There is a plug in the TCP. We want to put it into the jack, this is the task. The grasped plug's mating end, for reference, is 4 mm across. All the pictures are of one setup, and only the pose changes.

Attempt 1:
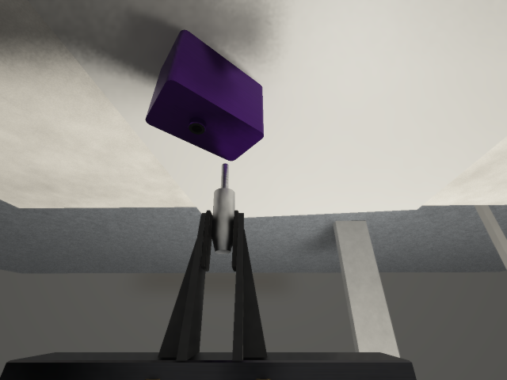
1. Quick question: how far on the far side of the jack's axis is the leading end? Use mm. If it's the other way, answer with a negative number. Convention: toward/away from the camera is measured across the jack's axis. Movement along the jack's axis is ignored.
24

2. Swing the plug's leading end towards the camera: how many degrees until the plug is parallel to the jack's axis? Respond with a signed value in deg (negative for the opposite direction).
2

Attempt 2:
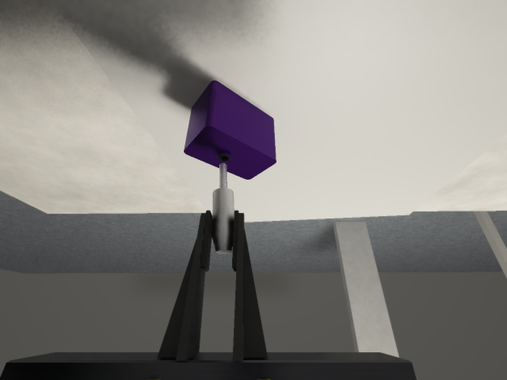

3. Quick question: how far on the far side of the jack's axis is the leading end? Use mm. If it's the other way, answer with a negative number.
-1

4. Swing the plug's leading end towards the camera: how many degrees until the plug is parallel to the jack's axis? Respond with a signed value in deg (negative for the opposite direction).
2
